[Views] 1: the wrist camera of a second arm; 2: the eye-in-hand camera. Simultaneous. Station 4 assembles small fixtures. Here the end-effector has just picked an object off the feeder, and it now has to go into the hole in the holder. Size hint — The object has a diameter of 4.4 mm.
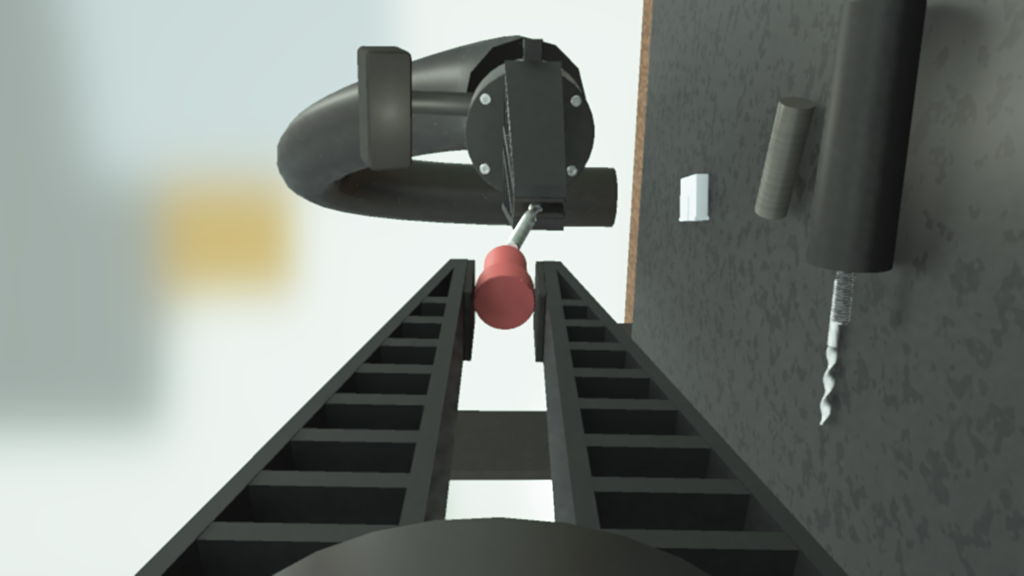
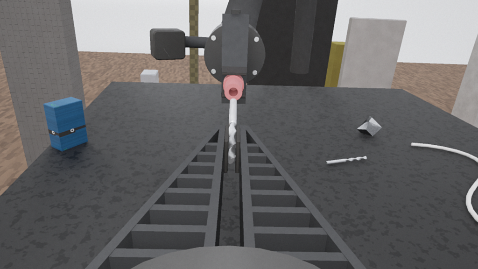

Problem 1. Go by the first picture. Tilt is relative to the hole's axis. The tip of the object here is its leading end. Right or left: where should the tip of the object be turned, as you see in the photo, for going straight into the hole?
right
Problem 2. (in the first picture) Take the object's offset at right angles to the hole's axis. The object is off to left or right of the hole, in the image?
Right
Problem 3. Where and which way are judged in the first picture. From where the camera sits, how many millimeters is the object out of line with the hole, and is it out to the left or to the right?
1.8 mm, to the right
